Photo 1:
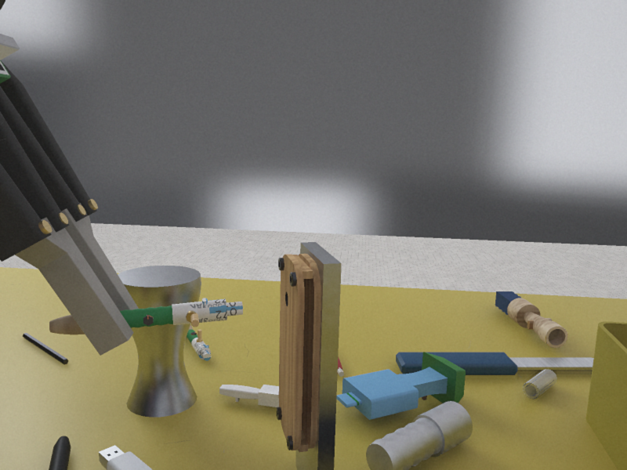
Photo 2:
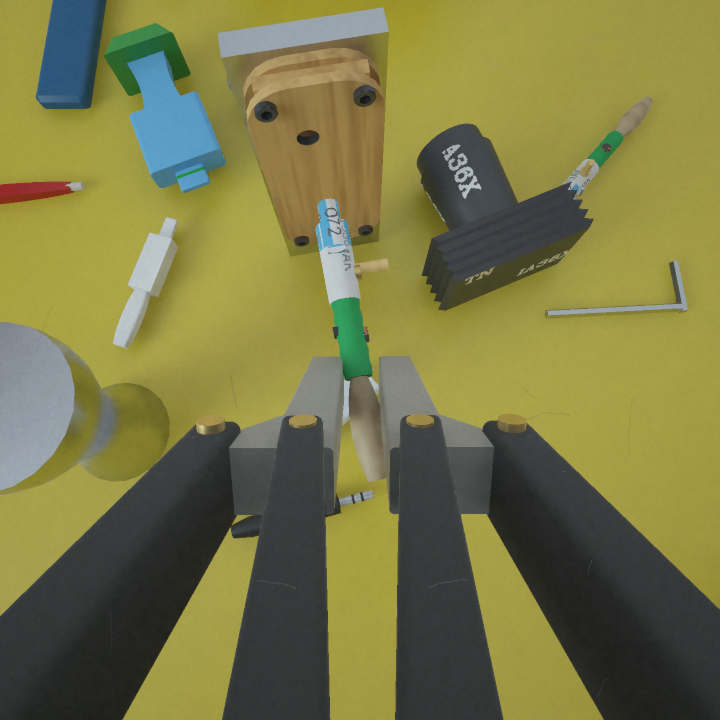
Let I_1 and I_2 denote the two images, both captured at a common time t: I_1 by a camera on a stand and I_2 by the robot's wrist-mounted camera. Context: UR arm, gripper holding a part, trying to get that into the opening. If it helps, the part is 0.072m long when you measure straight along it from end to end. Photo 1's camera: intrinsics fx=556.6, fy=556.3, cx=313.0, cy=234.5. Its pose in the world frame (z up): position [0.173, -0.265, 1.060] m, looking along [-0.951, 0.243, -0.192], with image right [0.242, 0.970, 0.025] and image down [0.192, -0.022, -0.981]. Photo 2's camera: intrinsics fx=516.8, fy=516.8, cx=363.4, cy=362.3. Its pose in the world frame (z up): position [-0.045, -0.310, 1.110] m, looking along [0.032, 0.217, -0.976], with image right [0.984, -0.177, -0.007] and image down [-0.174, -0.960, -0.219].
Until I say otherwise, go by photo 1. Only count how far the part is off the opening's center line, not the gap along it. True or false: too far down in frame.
True

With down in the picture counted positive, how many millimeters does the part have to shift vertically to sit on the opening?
-2.6 mm

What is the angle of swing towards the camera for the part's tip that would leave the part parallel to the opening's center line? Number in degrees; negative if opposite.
-0.8

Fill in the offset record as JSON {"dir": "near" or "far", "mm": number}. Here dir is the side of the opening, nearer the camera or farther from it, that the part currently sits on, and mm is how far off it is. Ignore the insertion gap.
{"dir": "near", "mm": 1.3}

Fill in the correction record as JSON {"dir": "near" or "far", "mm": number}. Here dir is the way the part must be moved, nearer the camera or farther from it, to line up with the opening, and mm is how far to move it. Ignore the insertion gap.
{"dir": "far", "mm": 1.3}
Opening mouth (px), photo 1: (286, 299)
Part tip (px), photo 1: (242, 308)
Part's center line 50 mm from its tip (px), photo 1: (112, 320)
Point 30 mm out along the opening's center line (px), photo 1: (213, 302)
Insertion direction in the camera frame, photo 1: [0.97, -0.02, 0.24]
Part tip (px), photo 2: (327, 203)
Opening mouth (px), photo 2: (308, 137)
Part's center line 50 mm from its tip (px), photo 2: (361, 389)
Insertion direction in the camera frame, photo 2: [-0.18, -0.96, 0.22]
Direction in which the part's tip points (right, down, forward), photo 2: [-0.18, -0.97, 0.17]
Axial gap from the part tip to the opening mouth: 18.8 mm
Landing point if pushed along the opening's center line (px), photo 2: (316, 141)
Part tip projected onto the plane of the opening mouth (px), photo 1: (287, 305)

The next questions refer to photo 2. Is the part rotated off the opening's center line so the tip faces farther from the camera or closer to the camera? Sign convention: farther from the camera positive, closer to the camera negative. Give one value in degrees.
-2.6
